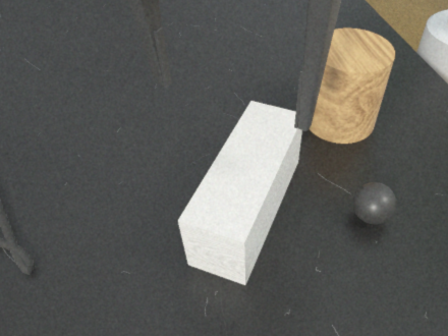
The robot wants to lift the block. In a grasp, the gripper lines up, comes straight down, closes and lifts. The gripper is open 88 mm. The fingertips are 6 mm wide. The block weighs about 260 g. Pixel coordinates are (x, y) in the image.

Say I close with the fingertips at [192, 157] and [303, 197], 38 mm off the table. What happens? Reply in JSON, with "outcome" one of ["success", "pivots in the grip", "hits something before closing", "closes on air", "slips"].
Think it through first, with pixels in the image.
Way in: clear.
The fingers overlap it by 16 mm from their tips.
Width at the pads: 44 mm
Once gripped, the pads press on it about 5° from head-on.
Weight: about 260 g
Center of mass: [248, 186], 1 mm horizontally from the middle of where it's gripped
The pads can hold that.
Answer: {"outcome": "success"}
